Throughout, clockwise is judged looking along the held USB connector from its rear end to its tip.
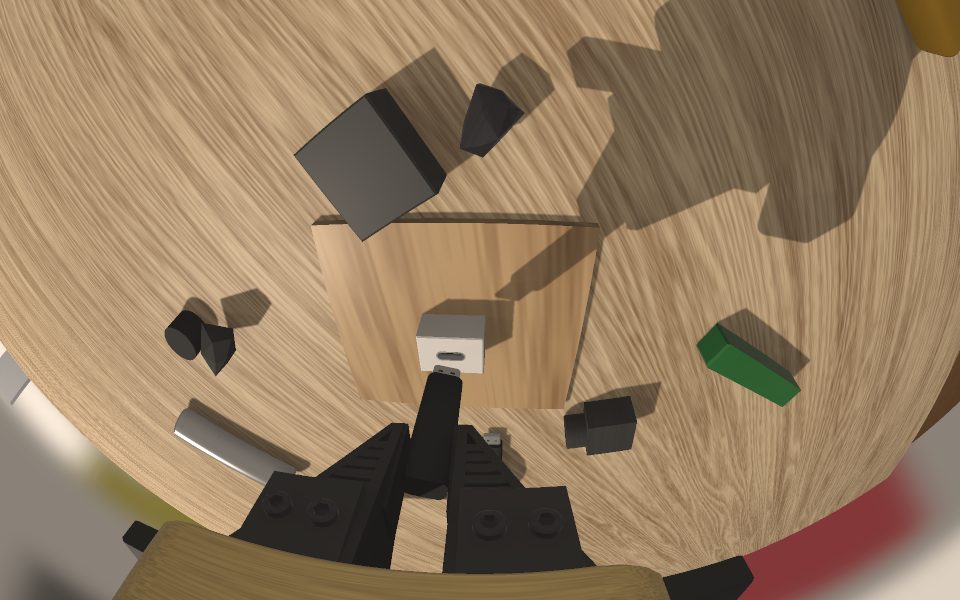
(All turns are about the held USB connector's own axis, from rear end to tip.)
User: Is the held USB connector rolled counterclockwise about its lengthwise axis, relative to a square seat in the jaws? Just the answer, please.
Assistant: no
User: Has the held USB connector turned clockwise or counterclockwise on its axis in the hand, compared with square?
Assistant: clockwise
